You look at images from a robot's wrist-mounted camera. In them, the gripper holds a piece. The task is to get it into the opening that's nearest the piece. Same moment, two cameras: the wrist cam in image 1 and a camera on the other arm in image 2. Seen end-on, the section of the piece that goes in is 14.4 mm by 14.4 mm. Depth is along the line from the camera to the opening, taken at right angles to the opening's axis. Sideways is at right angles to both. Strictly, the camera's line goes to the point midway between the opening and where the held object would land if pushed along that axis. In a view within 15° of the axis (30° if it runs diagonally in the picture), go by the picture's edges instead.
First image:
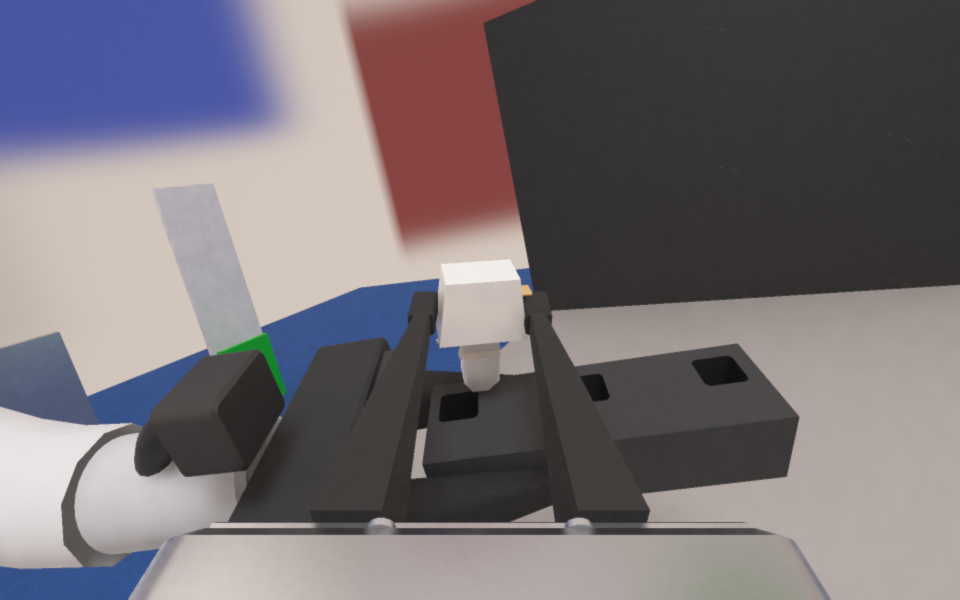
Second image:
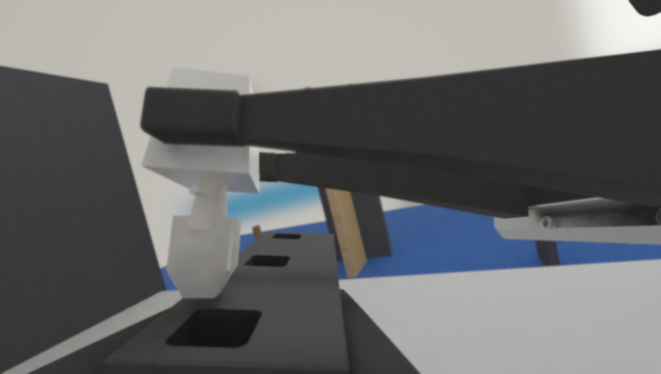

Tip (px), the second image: (202, 294)
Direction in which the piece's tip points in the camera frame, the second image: [-0.04, 0.99, -0.16]

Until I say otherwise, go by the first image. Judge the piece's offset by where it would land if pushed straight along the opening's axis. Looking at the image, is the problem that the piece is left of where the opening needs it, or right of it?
It's right of it.

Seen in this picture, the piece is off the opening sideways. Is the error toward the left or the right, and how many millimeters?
Toward the right, 10.6 mm

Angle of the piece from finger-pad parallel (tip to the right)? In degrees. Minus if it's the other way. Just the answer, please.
0

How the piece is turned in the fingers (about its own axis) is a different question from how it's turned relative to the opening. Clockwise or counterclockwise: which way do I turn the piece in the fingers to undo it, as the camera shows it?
clockwise

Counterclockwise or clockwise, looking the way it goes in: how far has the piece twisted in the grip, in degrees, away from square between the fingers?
counterclockwise, 9 degrees

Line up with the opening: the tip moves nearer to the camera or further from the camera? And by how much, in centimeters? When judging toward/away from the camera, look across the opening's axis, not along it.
0.60 cm nearer

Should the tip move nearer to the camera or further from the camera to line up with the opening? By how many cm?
0.60 cm nearer
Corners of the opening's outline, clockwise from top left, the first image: (441, 395), (478, 390), (478, 417), (438, 422)
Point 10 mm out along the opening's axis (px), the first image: (454, 387)

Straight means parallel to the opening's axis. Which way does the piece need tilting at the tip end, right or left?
Right

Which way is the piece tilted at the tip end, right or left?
Left
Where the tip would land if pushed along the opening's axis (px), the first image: (480, 390)
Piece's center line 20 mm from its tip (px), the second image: (210, 215)
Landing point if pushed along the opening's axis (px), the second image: (202, 306)
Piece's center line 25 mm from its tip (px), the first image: (479, 336)

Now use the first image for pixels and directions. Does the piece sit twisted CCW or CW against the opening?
It sits twisted 9° CCW.

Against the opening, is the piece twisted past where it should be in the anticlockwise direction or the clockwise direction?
anticlockwise
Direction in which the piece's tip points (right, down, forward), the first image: [0.00, 0.87, 0.49]
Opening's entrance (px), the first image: (458, 405)
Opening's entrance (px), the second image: (219, 325)
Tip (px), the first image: (479, 385)
